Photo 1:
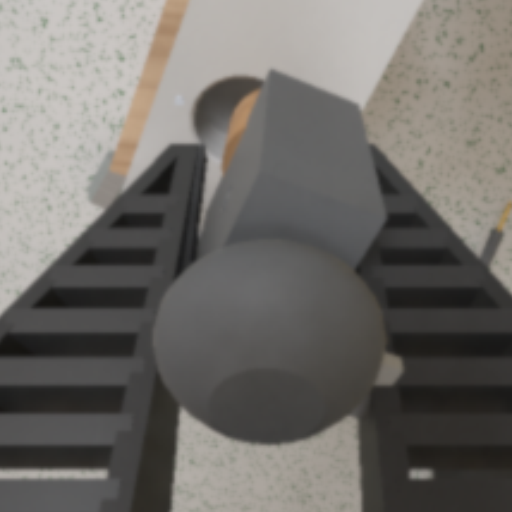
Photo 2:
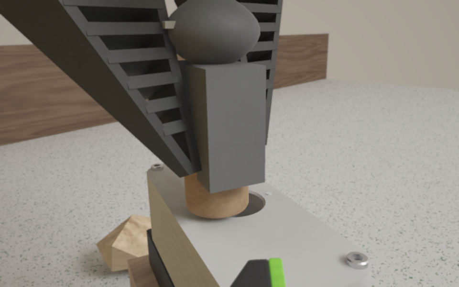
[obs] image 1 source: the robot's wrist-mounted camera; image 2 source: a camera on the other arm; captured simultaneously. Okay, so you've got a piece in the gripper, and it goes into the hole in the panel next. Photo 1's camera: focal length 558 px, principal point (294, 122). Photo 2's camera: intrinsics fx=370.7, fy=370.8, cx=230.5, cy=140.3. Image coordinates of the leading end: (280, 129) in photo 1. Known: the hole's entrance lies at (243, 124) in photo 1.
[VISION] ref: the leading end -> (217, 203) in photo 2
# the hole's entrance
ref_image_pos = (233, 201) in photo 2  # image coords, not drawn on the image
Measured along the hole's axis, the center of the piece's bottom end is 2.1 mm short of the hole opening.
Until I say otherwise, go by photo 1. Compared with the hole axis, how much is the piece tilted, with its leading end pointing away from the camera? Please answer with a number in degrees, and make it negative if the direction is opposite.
0.0
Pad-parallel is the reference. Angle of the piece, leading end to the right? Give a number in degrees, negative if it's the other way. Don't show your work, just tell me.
0.0
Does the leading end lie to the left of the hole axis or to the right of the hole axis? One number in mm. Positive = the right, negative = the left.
7.6
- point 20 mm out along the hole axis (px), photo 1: (234, 177)
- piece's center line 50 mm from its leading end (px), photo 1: (271, 317)
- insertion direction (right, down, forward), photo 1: [0.00, -0.45, 0.89]
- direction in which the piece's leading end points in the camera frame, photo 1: [0.00, -0.45, 0.89]
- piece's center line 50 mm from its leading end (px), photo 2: (212, 45)
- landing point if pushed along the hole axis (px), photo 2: (217, 209)
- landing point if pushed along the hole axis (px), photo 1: (280, 125)
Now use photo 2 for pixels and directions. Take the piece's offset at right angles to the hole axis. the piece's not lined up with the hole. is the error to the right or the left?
to the left
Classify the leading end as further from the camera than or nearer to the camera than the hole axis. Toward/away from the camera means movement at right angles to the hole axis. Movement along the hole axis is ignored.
nearer
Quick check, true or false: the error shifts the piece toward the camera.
True
